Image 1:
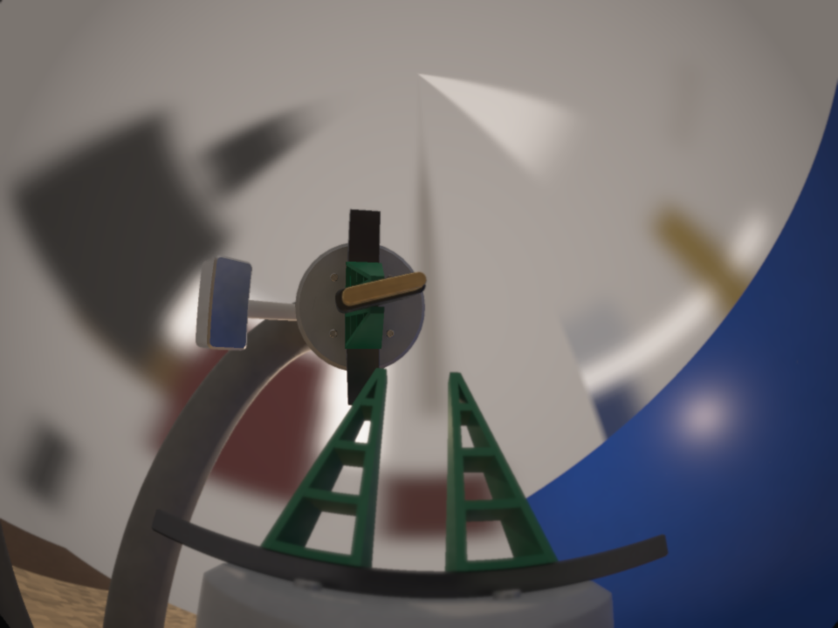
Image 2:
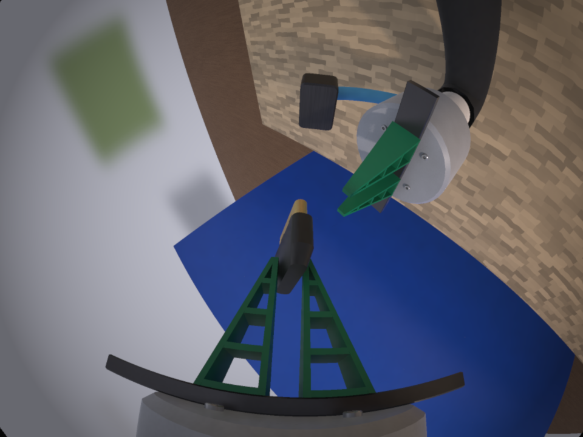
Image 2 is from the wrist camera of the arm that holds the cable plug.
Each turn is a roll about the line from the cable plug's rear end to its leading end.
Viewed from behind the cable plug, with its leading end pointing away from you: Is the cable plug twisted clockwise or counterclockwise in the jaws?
Clockwise

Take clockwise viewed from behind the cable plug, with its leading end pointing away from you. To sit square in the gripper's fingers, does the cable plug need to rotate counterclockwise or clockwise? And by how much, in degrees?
Counterclockwise, 14 deg

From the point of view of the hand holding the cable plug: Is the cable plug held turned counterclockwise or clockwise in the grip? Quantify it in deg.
Clockwise, 14 deg

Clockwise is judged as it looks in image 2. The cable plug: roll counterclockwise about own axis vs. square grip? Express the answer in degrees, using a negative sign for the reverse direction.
-14
